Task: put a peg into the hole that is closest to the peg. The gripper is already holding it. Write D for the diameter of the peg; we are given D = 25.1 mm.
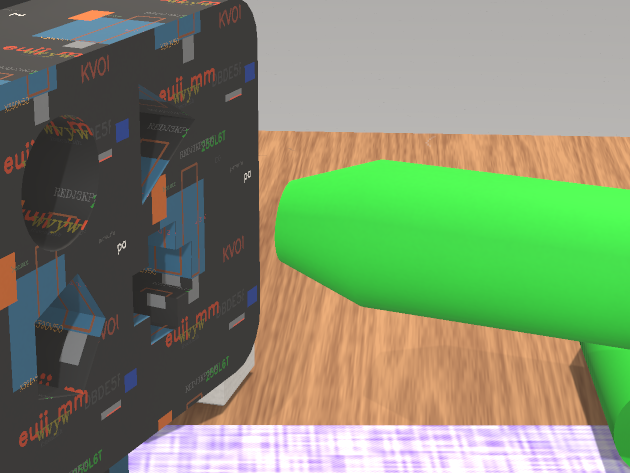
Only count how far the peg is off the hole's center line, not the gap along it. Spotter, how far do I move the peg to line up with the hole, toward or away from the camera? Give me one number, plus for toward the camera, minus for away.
+1.9 mm

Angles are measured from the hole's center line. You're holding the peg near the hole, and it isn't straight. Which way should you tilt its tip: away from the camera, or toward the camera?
away
